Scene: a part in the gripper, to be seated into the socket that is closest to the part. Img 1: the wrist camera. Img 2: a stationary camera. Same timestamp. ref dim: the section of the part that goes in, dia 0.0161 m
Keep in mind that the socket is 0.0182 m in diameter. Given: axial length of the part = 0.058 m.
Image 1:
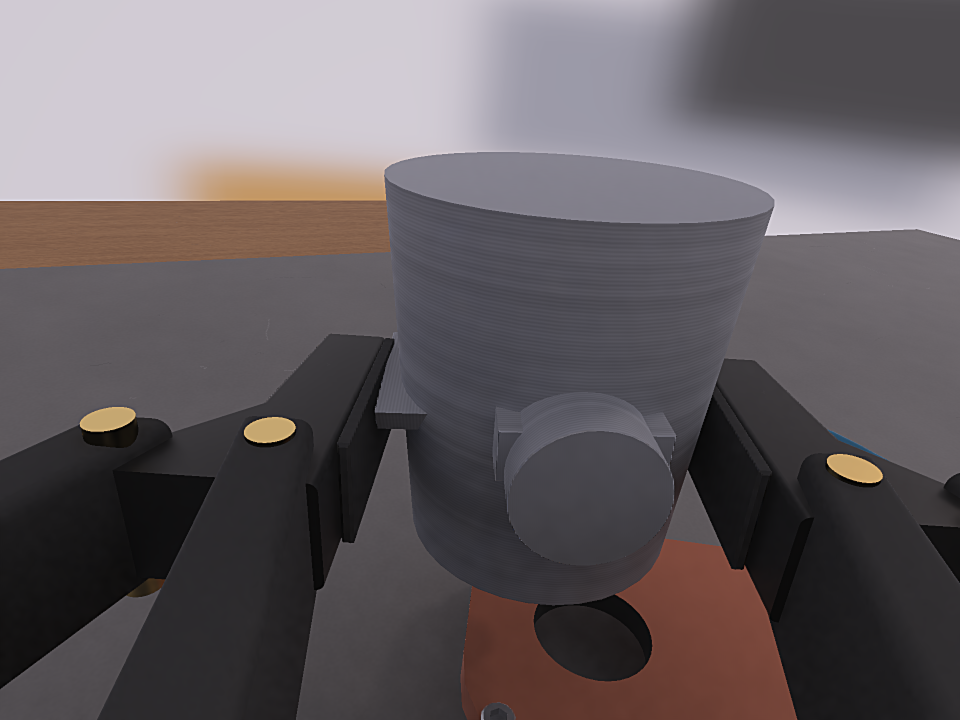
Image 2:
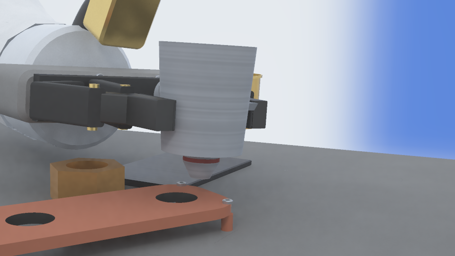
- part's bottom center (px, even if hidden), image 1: (529, 571)
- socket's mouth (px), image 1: (592, 629)
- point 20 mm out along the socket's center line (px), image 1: (617, 526)
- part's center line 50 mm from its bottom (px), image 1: (565, 249)
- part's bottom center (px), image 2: (200, 177)
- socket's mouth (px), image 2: (176, 197)
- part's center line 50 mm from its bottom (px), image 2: (207, 63)
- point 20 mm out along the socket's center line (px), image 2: (177, 152)
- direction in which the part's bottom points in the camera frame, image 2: [-0.06, 0.99, 0.11]
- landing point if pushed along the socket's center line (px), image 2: (199, 195)
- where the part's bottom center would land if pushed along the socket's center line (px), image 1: (522, 610)
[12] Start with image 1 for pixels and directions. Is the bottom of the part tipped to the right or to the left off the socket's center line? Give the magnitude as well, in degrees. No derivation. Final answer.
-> right, 2.9 degrees
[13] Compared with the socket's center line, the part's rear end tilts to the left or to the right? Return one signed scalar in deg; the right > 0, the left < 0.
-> -2.9
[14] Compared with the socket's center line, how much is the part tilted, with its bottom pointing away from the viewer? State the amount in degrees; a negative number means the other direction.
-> 1.2
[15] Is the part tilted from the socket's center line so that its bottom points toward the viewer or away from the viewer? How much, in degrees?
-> away, 1.2 degrees
